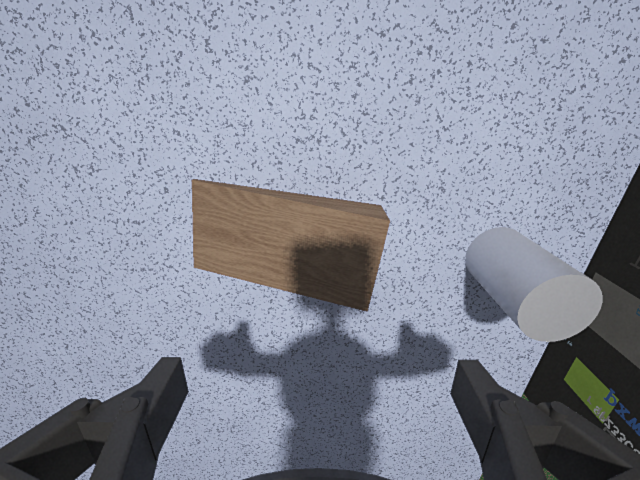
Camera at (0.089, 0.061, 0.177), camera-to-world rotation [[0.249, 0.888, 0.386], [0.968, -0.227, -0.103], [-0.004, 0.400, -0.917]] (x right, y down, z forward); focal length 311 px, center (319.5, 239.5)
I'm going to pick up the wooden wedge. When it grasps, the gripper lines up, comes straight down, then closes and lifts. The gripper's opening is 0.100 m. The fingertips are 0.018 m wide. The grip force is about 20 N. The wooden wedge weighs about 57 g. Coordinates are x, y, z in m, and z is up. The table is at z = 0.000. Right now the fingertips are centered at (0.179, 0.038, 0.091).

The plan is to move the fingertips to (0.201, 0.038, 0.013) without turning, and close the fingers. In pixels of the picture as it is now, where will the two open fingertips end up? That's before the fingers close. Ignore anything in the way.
(250, 301) and (409, 302)

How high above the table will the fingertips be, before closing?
0.013 m

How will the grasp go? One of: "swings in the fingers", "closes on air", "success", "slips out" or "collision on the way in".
slips out
